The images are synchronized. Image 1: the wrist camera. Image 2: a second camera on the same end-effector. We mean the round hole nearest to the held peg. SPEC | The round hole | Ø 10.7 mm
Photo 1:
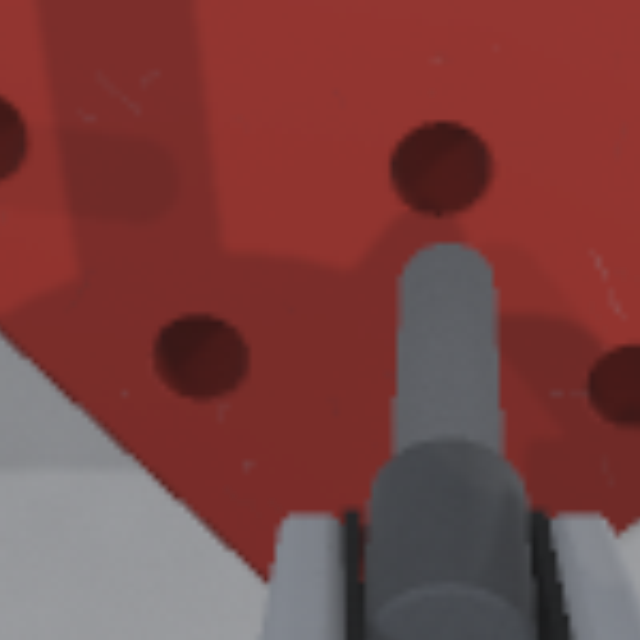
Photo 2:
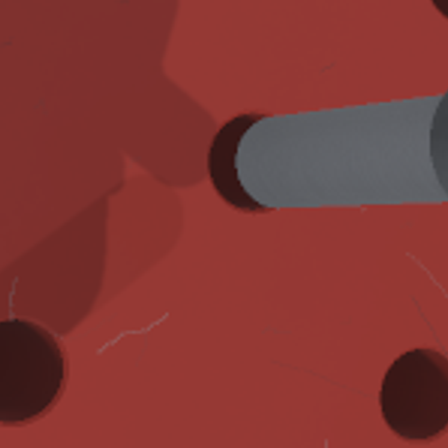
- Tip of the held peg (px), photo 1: [447, 285]
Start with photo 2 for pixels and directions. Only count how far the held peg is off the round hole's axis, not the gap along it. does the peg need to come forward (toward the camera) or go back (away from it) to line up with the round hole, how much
back, 5 mm
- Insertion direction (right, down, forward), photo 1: [0.00, -0.49, 0.87]
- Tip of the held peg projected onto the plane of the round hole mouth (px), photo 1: [438, 217]
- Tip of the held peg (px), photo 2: [278, 162]
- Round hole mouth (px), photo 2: [255, 161]
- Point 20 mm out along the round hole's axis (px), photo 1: [452, 251]
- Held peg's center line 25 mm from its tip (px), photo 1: [447, 409]
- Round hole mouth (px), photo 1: [440, 171]
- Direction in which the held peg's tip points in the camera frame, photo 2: [-0.52, 0.02, 0.85]
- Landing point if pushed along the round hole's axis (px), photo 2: [211, 159]
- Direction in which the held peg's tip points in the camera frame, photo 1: [0.06, -0.48, 0.87]
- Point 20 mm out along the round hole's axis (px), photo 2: [340, 165]
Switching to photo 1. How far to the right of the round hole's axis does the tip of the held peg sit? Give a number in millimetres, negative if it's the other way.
-1
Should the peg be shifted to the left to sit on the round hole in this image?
No
